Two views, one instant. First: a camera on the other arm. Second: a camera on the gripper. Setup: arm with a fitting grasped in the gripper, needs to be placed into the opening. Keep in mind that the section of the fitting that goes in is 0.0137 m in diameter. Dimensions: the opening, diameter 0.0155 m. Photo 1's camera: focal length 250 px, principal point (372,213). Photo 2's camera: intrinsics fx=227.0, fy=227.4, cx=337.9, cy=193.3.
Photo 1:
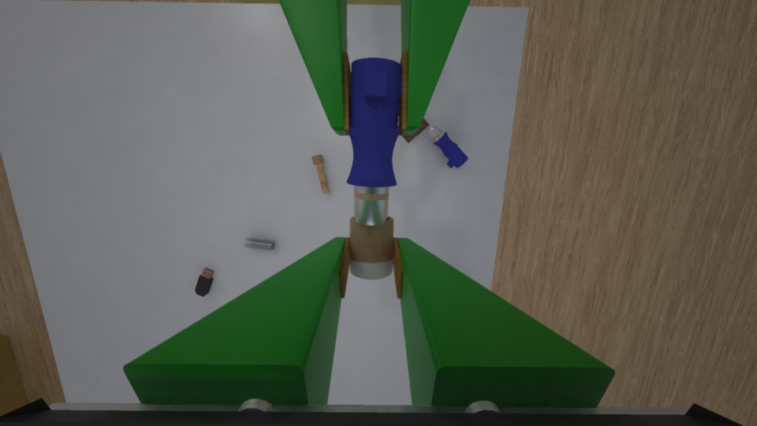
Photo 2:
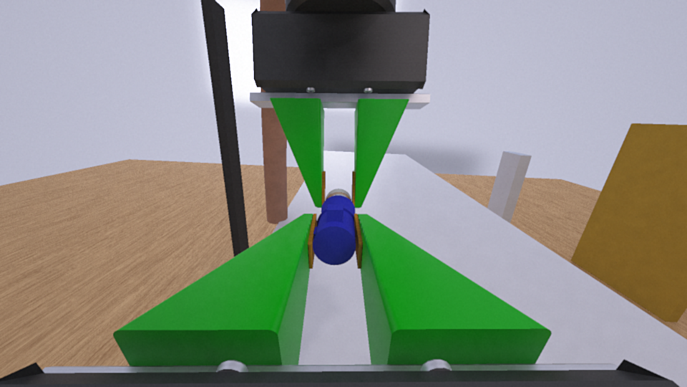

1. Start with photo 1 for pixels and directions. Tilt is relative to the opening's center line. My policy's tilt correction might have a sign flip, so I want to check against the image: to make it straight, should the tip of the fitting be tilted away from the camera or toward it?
The tip should be tilted toward the camera.
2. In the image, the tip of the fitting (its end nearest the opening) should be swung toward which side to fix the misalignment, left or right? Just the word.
right
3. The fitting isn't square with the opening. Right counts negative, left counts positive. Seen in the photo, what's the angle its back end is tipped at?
-2°
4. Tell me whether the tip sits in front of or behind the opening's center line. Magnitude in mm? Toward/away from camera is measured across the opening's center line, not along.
7.7 mm in front
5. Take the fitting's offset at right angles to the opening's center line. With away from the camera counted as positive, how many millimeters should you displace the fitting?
7.7 mm
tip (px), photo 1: (370,221)
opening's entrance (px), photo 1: (371,218)
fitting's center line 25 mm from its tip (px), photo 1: (372,156)
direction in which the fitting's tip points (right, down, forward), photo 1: [-0.04, 0.96, 0.26]
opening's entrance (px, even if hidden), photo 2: (338,214)
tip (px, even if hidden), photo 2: (339,203)
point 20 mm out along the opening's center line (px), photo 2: (337,229)
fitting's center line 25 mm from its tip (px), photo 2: (337,218)
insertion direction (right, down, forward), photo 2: [0.01, -0.34, 0.94]
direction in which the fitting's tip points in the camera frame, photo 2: [0.04, -0.27, 0.96]
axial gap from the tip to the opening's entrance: 0.6 mm
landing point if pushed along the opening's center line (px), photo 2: (339,203)
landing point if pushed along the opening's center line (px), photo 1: (370,222)
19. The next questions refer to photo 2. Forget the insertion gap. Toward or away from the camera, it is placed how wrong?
Too much toward the camera
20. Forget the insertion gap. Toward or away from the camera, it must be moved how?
Away from the camera
